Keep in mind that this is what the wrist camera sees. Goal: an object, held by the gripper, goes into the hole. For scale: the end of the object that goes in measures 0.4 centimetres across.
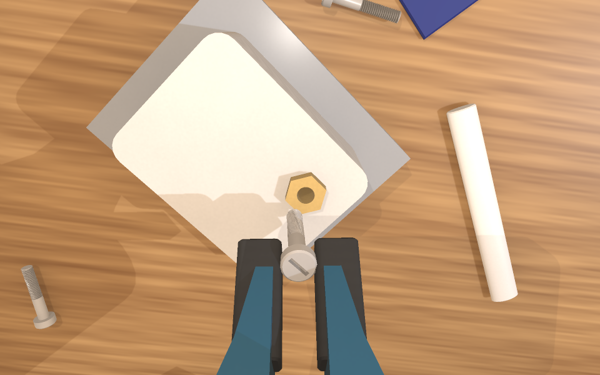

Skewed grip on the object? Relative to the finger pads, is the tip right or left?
Left
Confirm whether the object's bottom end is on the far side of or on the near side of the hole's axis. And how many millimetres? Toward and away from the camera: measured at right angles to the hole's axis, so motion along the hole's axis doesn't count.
5.3 mm to the far side
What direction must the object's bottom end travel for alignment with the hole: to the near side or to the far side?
Near side
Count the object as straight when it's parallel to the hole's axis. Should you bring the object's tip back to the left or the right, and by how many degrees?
The right, 2°
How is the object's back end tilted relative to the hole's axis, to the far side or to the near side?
Far side
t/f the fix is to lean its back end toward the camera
true
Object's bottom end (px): (294, 215)
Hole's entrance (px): (305, 195)
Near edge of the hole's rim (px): (305, 187)
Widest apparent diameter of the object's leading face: 16 px
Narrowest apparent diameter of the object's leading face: 14 px
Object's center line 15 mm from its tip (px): (296, 244)
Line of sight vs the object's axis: 26°
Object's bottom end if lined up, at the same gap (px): (305, 195)
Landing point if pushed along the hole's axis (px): (294, 215)
